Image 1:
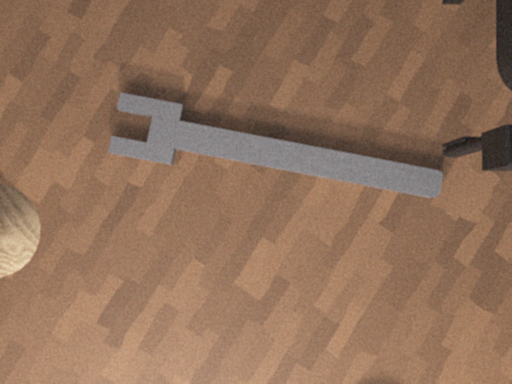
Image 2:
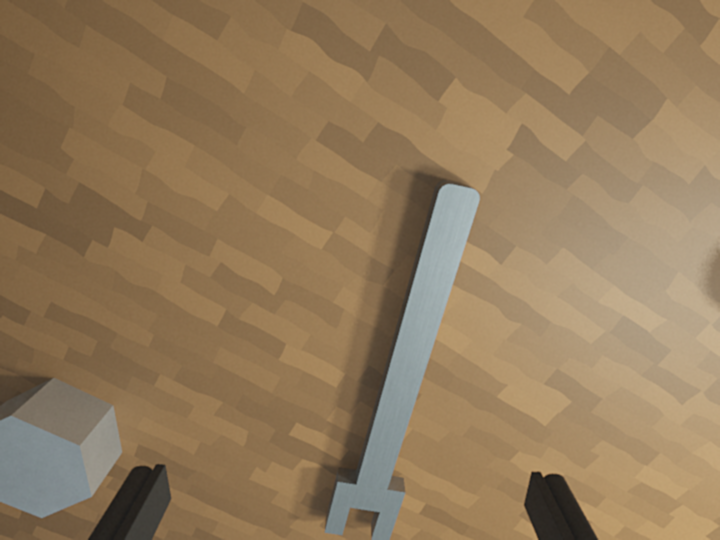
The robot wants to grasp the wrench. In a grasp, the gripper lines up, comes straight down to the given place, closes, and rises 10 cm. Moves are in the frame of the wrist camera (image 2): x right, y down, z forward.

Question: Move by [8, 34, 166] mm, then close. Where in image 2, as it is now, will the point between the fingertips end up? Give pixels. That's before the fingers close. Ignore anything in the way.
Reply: [369, 399]

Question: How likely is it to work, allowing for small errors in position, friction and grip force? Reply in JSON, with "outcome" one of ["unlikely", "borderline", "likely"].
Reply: {"outcome": "likely"}

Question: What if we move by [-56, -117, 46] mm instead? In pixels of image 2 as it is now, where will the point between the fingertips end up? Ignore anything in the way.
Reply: [170, 23]

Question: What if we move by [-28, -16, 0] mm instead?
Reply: [208, 400]

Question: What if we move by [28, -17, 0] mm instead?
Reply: [492, 396]
